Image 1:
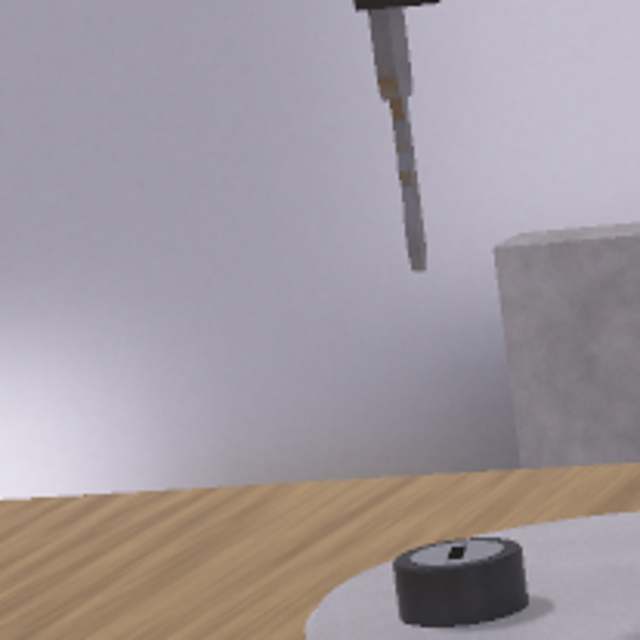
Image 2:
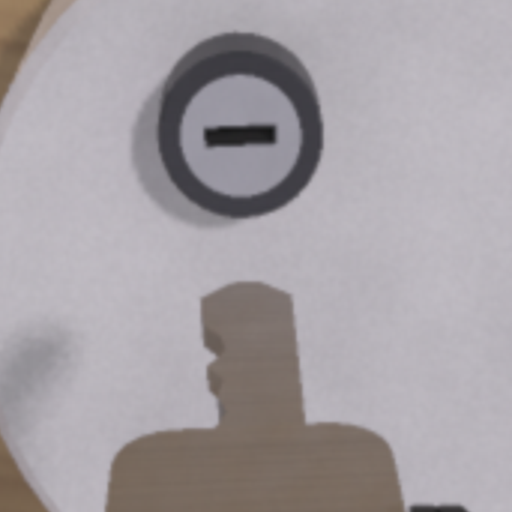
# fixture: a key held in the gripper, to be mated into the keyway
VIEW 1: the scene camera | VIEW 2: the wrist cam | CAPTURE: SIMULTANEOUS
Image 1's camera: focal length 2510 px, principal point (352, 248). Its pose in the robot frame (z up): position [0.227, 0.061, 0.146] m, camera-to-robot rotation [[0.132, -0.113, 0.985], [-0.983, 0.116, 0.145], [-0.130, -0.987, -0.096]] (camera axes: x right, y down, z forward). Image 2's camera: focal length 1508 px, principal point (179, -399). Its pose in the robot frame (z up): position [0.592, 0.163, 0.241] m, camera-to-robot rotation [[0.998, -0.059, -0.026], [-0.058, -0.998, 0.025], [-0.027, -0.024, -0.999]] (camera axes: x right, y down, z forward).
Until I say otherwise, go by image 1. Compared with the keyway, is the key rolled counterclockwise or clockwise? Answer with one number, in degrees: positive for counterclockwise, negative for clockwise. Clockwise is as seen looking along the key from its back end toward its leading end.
0
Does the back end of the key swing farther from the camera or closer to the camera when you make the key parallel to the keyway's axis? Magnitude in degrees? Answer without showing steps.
0°
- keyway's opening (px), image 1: (457, 553)
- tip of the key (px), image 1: (419, 270)
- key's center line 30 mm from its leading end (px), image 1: (393, 66)
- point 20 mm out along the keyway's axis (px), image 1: (439, 420)
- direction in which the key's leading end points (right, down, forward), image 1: [0.13, 0.99, 0.10]
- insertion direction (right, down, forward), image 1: [0.13, 0.99, 0.10]
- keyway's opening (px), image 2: (240, 135)
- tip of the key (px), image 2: (245, 292)
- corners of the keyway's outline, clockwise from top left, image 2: (203, 127), (276, 123), (277, 144), (204, 147)
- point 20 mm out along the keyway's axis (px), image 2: (243, 199)
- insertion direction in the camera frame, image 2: [0.03, 0.02, 1.00]
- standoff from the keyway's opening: 42 mm
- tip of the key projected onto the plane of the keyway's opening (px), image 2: (239, 134)
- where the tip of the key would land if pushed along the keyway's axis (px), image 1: (456, 553)
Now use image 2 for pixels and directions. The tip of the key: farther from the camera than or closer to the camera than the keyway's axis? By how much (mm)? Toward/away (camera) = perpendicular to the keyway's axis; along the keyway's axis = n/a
0 mm
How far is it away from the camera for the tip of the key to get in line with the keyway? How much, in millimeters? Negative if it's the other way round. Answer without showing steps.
0
